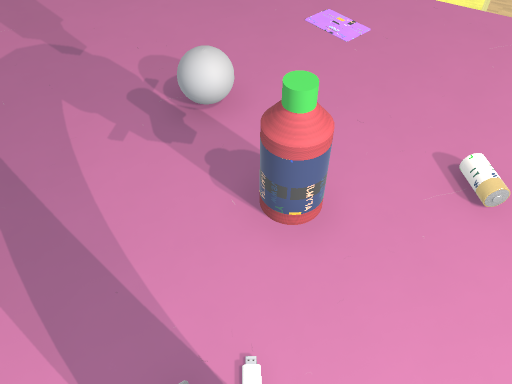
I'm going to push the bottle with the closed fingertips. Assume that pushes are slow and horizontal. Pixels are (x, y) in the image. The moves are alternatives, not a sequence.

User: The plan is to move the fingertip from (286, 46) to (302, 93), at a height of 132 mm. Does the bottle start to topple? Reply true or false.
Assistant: true

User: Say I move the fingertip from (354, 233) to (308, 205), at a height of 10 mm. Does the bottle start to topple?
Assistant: No.
